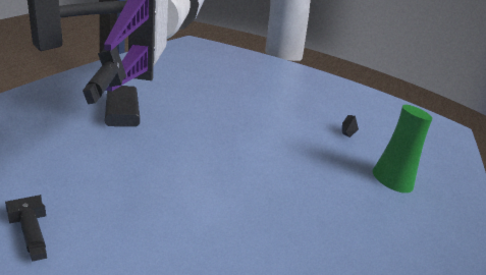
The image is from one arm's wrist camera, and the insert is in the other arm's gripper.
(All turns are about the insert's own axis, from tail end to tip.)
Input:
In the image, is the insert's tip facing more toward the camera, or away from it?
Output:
Toward
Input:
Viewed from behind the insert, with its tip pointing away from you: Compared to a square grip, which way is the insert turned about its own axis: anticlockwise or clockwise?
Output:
Clockwise
